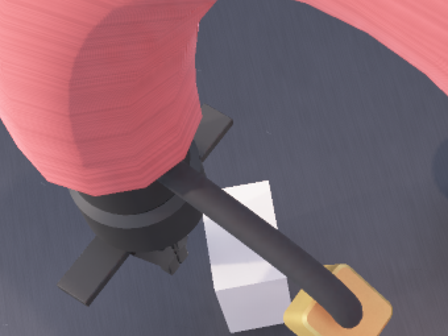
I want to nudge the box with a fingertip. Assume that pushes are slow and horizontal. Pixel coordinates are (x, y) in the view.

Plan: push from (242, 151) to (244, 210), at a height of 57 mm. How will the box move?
It slides along with almost no turn.
